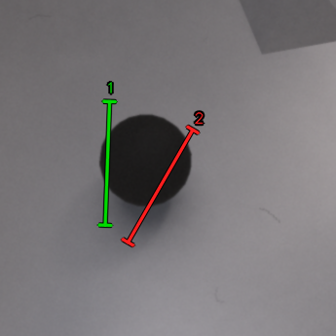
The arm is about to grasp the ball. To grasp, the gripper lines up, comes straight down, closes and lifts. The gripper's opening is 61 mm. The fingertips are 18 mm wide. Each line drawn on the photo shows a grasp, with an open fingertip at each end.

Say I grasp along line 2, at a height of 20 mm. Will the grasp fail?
No.
